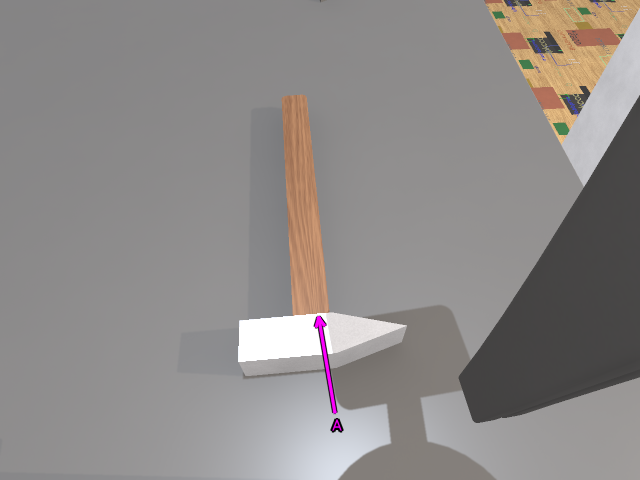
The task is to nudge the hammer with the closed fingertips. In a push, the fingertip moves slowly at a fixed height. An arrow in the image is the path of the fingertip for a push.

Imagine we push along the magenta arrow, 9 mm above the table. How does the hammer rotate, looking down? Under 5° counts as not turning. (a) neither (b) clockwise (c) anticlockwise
c
